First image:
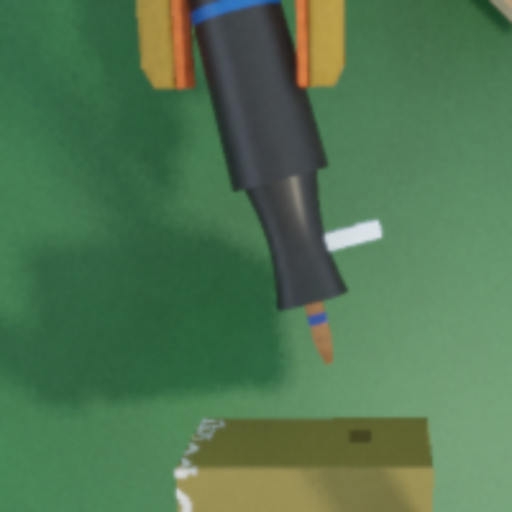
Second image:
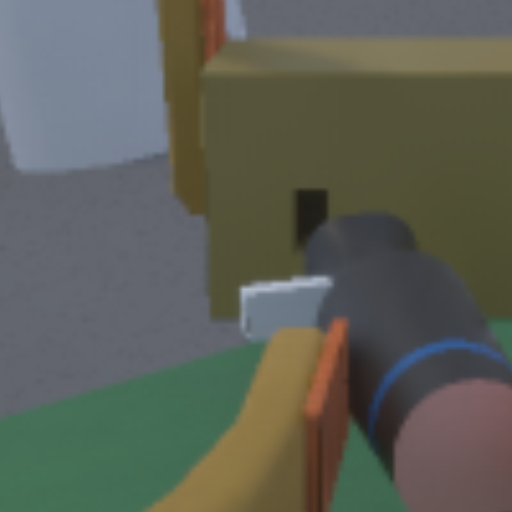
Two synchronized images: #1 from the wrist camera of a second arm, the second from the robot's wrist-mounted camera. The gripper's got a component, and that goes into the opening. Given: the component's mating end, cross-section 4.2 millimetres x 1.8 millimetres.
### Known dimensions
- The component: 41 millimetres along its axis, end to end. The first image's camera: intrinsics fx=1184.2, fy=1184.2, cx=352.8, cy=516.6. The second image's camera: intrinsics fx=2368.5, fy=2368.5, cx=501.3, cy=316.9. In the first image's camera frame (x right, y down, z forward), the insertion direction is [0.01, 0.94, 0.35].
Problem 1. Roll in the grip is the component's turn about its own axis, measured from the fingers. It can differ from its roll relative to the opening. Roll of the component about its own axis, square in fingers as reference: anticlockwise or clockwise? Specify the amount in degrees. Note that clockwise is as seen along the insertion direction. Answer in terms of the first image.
anticlockwise, 4°

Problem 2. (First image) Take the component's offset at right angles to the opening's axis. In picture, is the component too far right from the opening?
No

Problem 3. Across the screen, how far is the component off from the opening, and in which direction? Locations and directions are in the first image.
3.1 mm to the left

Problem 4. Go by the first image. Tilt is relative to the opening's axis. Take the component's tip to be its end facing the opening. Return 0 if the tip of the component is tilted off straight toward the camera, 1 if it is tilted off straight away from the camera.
0

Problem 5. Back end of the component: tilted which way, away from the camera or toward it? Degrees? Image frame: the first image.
Away from the camera, 4°

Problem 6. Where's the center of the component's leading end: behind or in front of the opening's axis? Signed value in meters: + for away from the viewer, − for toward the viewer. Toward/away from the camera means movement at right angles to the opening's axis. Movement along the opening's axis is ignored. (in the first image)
-0.0001

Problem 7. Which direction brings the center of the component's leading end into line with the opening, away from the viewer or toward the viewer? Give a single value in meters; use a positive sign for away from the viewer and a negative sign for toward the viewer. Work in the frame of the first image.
0.0001

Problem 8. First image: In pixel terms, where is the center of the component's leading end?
(329, 362)

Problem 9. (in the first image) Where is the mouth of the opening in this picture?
(359, 435)

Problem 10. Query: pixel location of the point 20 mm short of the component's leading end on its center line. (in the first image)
(278, 171)

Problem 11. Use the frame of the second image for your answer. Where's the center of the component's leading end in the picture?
(345, 245)

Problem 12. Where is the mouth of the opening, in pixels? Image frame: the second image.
(311, 222)

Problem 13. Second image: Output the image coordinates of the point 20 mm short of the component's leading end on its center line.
(399, 335)

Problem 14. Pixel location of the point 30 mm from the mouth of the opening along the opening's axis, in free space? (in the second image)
(265, 333)

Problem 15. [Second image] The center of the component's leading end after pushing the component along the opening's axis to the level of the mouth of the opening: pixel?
(354, 219)

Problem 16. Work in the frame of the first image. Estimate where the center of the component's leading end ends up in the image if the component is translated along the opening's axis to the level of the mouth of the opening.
(330, 436)
